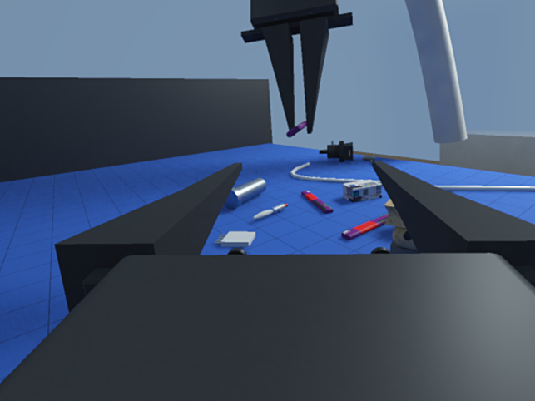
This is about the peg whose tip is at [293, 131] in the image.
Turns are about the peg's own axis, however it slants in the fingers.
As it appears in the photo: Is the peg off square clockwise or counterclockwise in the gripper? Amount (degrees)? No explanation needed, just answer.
29 degrees counterclockwise
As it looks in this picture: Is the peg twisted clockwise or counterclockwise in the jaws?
Counterclockwise
